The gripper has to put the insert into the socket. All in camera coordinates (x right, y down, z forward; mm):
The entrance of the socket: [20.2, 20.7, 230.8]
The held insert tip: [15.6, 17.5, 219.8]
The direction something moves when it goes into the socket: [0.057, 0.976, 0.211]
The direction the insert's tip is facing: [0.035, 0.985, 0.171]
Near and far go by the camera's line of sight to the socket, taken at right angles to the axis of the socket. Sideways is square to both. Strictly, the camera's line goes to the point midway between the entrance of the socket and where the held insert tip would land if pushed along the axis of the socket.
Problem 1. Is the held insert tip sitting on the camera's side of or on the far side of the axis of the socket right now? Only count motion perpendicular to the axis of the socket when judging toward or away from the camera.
Camera's side
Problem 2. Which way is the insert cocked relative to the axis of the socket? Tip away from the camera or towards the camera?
Towards
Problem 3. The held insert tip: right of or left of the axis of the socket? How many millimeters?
Left, 3.7 mm
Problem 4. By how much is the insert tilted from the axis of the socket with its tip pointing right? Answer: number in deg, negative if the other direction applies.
-1.1
